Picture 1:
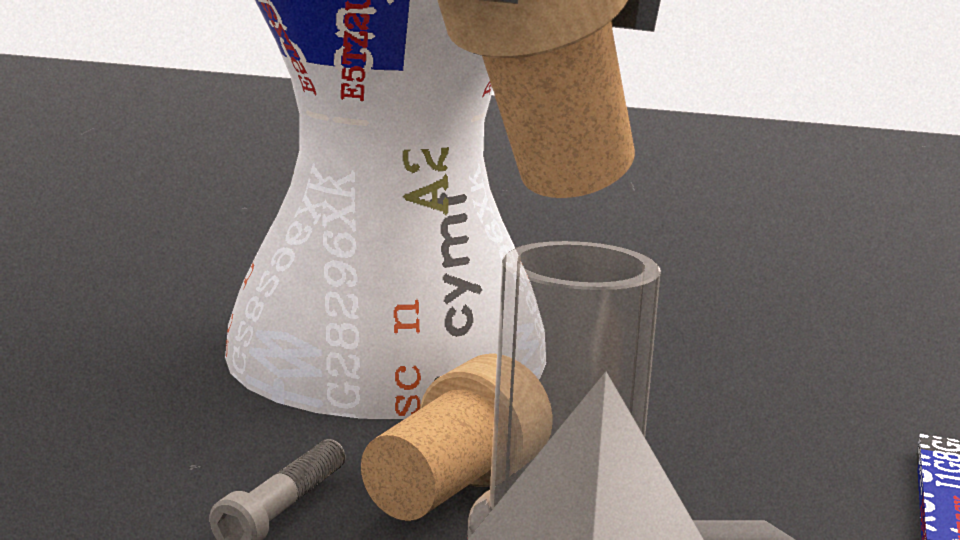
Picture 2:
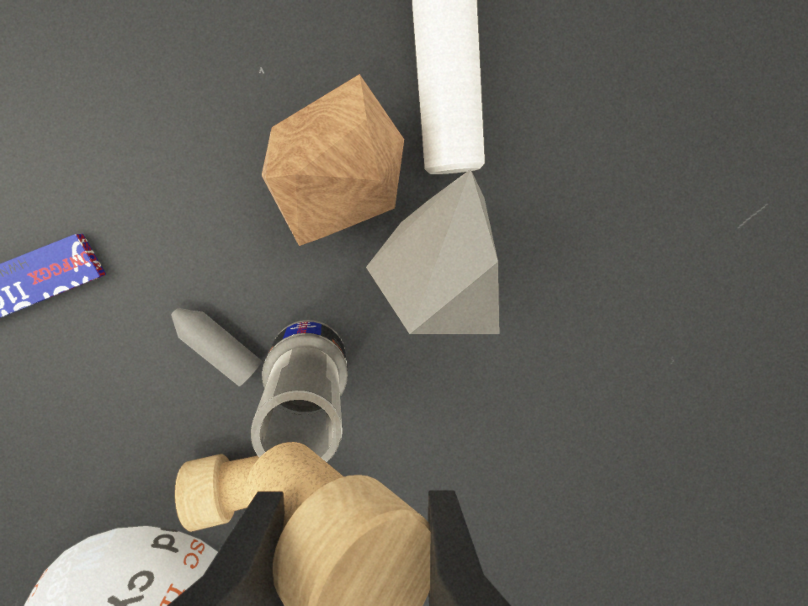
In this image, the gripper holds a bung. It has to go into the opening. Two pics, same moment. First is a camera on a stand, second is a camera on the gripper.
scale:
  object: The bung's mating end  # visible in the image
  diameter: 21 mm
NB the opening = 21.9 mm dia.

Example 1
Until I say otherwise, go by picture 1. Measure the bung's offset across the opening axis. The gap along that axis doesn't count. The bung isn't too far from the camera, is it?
Yes, it is.
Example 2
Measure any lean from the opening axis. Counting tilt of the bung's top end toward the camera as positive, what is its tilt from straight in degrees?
24°
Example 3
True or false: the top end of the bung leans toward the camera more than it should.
True
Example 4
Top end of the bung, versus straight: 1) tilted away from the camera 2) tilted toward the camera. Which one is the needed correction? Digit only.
1
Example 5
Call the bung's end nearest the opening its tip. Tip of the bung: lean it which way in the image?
Left
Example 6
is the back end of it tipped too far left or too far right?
left
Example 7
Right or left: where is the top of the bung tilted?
left
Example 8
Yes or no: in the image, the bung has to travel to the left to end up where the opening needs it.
No
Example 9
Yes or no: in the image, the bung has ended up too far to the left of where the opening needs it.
Yes
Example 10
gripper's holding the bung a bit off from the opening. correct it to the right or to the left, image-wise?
to the right
